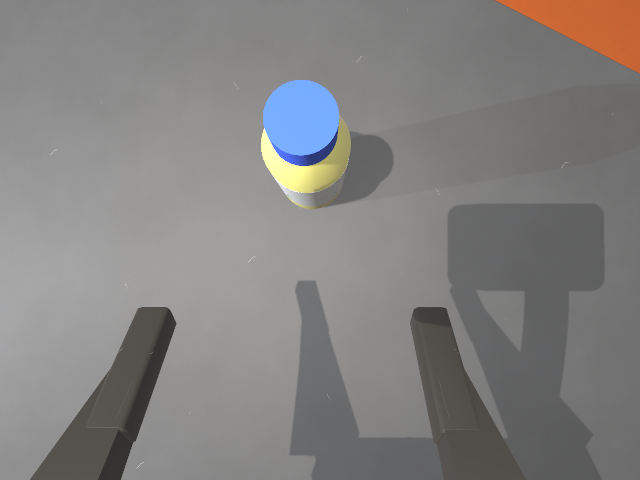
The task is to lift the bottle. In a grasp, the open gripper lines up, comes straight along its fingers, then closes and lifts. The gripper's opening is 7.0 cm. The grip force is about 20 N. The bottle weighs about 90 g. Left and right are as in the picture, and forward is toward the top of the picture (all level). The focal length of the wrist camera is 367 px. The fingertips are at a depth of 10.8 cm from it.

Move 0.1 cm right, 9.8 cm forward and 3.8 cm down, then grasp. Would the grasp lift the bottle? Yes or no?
No

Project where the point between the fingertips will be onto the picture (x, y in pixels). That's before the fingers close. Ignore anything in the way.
(302, 57)

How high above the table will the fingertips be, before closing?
9.7 cm
